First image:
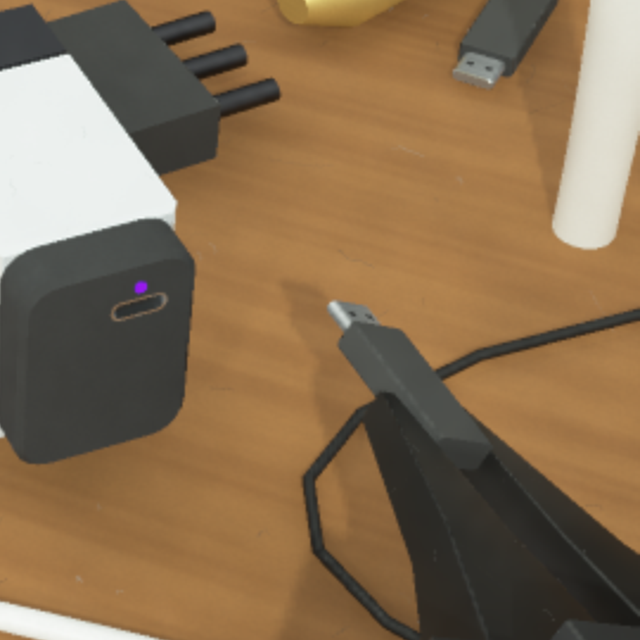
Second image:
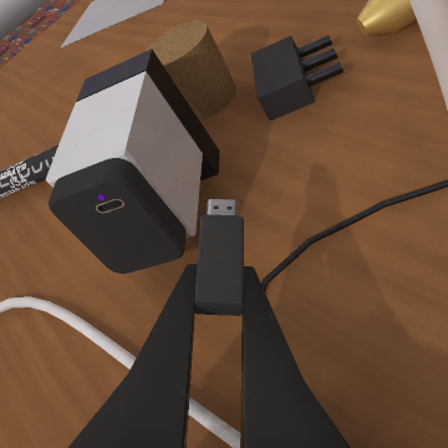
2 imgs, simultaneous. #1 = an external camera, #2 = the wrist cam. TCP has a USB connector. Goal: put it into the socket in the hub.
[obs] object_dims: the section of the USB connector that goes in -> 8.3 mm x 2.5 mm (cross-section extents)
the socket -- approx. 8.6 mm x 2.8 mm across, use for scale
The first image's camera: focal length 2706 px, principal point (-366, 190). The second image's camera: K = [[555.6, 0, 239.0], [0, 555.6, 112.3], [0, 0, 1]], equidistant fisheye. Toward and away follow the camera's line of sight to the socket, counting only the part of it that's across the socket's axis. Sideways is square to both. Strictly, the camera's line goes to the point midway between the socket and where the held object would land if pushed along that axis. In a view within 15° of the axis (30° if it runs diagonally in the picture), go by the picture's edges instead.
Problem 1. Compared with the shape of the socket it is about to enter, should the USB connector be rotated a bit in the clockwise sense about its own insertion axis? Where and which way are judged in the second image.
No
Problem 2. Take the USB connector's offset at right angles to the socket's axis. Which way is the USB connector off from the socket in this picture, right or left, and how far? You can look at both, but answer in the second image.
Right, 31.2 mm
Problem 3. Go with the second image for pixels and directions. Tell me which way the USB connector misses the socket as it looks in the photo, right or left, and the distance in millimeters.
Right, 31.2 millimeters
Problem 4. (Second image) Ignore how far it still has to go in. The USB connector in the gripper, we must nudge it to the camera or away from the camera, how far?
Away from the camera, 14.7 mm.
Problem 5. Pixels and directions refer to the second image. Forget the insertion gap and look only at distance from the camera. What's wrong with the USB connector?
Too close to the camera.
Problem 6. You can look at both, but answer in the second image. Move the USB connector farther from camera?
Yes
